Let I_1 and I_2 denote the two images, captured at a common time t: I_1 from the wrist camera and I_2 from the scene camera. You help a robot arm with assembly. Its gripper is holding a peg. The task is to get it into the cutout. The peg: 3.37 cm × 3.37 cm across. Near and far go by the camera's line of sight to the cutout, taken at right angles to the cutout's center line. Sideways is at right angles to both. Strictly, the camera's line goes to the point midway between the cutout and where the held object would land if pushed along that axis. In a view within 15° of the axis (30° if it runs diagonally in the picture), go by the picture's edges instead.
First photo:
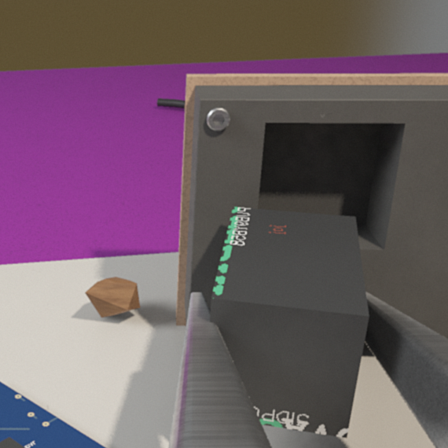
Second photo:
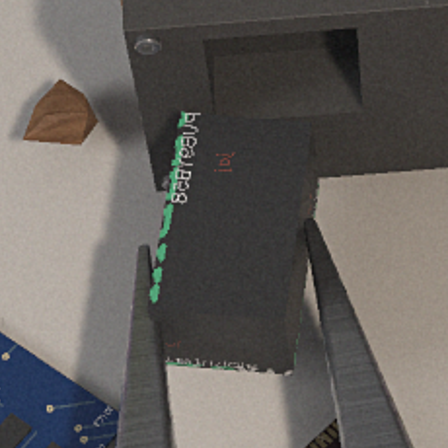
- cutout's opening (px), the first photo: [326, 187]
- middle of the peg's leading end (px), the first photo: [286, 263]
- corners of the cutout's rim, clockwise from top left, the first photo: [265, 122], [405, 123], [384, 249], [254, 247]
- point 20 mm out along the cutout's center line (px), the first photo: [342, 210]
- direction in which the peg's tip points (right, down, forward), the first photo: [0.28, -0.44, 0.85]
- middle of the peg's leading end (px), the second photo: [251, 148]
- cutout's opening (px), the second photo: [284, 76]
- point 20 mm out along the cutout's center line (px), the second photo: [289, 142]
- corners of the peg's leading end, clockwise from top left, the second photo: [180, 112], [312, 122], [319, 183], [193, 173]
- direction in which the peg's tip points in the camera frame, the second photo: [0.09, -0.86, 0.50]
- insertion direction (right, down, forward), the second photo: [-0.09, -0.82, 0.56]
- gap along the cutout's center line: 7.2 mm
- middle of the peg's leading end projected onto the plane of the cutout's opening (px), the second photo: [250, 125]
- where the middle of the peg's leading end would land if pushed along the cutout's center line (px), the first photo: [282, 254]

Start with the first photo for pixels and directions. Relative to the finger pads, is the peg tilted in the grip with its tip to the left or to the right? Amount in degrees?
right, 16°

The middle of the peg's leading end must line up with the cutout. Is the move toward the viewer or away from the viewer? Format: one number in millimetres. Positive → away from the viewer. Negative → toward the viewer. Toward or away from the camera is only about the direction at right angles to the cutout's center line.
-12.8

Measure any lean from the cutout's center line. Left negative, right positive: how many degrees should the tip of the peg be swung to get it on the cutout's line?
-11°

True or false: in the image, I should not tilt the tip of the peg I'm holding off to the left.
False

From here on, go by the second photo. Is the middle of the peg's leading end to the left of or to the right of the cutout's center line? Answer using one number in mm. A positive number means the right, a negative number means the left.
-9.6

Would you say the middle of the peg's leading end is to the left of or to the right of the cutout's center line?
left
